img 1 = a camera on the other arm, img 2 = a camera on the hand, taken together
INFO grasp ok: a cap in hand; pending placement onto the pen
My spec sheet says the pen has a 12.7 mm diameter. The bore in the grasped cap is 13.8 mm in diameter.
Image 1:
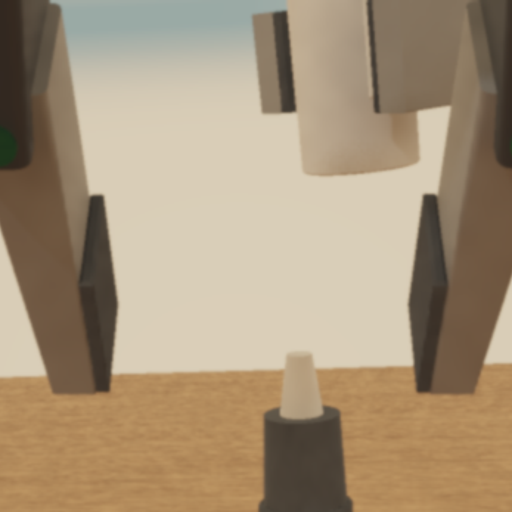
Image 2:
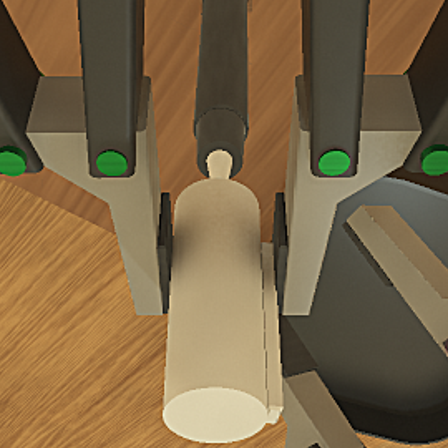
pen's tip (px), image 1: [299, 353]
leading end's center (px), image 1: [361, 166]
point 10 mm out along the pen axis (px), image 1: [296, 285]
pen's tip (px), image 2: [219, 183]
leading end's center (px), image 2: [216, 210]
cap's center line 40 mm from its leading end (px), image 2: [215, 371]
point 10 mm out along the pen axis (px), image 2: [218, 209]
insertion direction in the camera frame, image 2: [0.03, -0.75, 0.67]
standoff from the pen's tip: 25.7 mm
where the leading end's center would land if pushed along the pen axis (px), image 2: [219, 138]
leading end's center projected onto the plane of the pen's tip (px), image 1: [365, 341]
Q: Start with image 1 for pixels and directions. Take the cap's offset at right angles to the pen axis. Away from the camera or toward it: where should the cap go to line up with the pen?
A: Toward it
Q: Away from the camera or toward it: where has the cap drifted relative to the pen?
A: Away from it
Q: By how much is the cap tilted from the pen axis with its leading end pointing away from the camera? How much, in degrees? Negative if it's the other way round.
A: 3
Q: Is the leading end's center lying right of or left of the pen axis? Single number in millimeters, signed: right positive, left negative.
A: 9.9
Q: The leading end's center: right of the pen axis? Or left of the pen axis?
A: right
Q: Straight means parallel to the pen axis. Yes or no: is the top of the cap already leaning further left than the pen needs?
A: yes
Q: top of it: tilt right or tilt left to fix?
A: right
